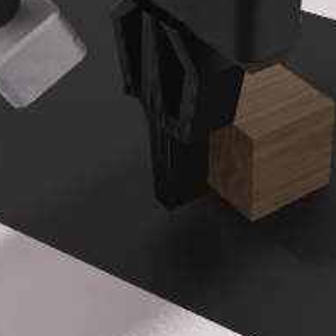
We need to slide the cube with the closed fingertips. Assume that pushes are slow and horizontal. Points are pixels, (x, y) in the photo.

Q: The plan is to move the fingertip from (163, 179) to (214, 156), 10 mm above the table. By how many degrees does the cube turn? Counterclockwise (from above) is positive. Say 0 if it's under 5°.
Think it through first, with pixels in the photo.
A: In the photo, it goes mostly right.
The center of mass is at (261, 137). Projected to the push's height, it's at (260, 161).
The push's line passes above the center of mass.
Pushing right, above the center of mass, turns it clockwise.
Answer: -6
